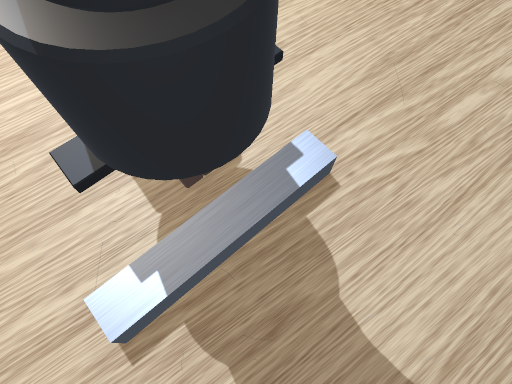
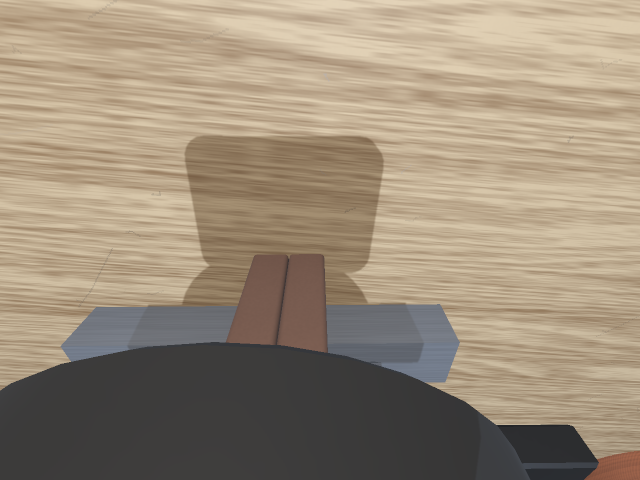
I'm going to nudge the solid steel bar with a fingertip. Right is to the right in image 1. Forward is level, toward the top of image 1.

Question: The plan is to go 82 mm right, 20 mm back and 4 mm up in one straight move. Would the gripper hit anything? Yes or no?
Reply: Yes
